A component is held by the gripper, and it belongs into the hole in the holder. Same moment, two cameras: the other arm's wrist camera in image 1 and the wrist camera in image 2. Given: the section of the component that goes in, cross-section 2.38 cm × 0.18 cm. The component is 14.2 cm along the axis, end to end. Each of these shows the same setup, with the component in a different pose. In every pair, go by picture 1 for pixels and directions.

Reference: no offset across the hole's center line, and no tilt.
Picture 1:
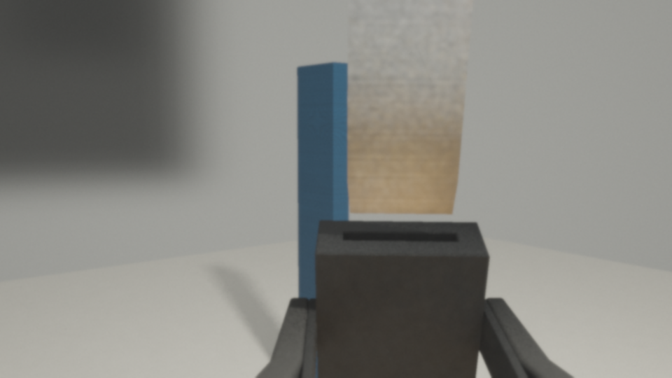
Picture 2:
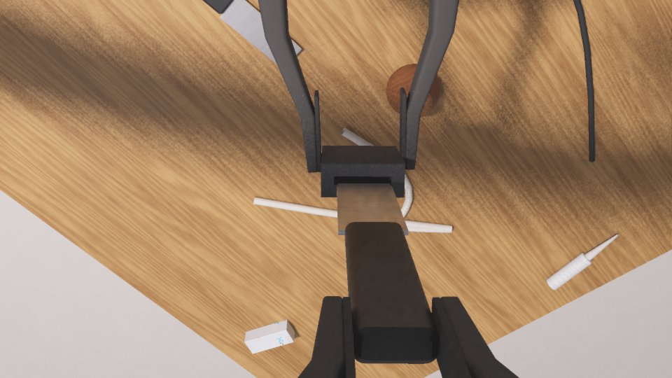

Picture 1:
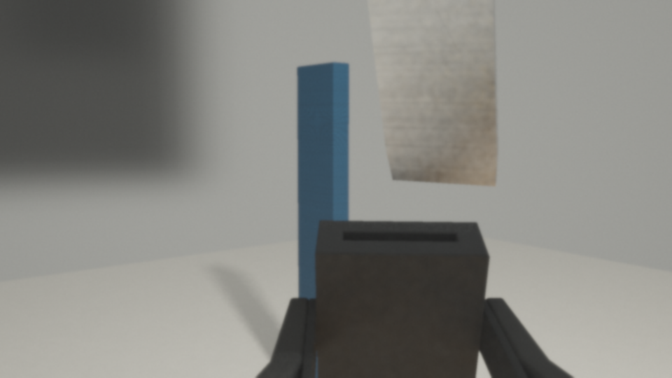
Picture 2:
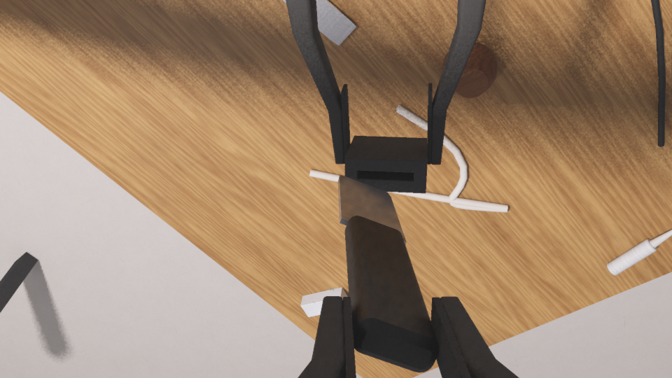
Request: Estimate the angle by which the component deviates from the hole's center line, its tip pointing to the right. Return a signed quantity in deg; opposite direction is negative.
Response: 8
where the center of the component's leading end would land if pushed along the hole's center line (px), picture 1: (438,237)

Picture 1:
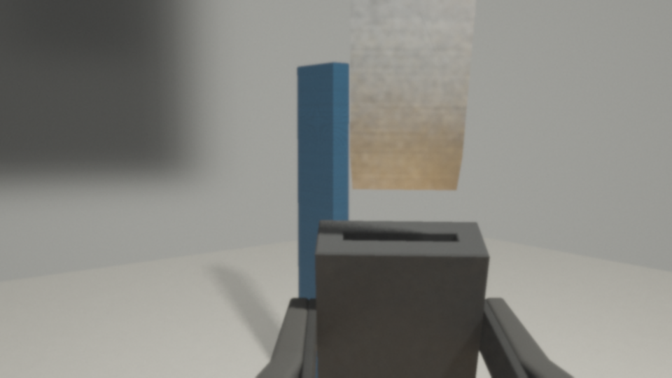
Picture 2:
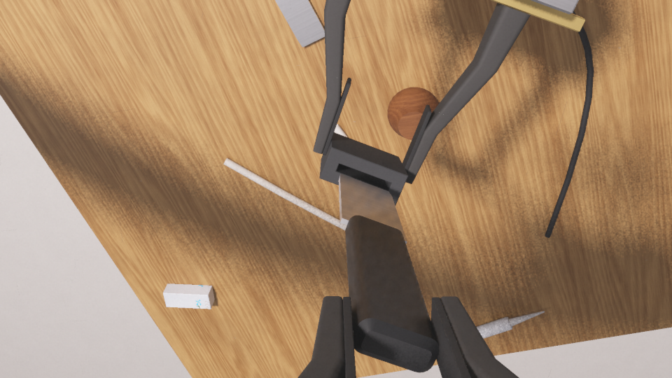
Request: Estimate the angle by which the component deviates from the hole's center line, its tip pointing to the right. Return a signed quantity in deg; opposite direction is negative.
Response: 0
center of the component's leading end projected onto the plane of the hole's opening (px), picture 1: (402,236)
